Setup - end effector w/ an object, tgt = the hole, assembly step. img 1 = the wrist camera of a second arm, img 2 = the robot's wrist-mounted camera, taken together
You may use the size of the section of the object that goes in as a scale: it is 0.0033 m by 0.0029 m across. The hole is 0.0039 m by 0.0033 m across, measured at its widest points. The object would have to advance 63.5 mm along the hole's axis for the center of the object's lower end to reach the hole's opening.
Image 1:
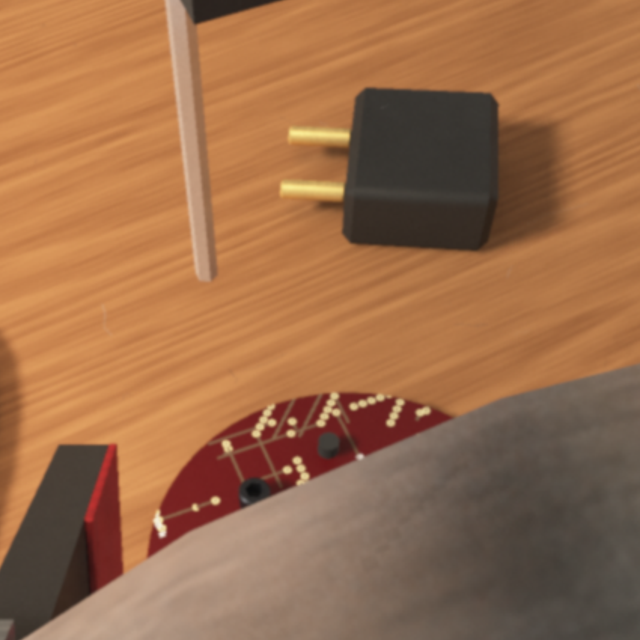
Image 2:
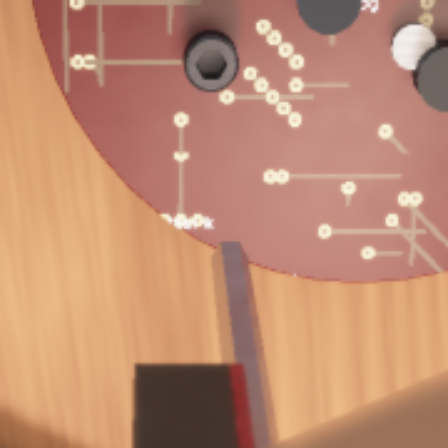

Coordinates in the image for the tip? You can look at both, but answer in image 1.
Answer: (207, 274)

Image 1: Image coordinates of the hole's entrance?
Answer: (254, 490)

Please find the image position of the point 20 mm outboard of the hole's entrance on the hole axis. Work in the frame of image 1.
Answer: (251, 433)

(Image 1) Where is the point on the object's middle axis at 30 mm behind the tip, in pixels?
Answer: (189, 94)

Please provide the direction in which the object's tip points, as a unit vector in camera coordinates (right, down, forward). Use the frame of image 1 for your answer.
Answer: [0.05, 0.47, 0.88]

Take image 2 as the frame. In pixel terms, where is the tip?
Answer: (229, 256)

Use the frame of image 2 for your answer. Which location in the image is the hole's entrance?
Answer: (211, 64)

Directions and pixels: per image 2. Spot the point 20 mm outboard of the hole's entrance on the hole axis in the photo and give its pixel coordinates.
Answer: (216, 97)

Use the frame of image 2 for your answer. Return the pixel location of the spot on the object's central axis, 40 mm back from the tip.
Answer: (251, 416)

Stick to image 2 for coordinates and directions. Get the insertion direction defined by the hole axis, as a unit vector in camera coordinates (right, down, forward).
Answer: [0.00, -0.42, 0.91]

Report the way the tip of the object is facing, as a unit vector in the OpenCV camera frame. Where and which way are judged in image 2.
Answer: [0.00, -0.42, 0.91]

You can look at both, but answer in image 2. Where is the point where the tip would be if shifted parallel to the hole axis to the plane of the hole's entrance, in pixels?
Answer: (209, 111)

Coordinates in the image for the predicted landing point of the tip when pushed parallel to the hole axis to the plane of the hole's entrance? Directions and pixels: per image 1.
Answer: (229, 498)

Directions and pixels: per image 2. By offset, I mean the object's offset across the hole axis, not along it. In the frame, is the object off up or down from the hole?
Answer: down

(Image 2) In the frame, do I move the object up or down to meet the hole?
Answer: up

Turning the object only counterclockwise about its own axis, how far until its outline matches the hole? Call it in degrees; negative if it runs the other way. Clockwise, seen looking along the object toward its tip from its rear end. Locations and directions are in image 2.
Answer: 0

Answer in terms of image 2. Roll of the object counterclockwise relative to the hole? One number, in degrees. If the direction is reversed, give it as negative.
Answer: 0
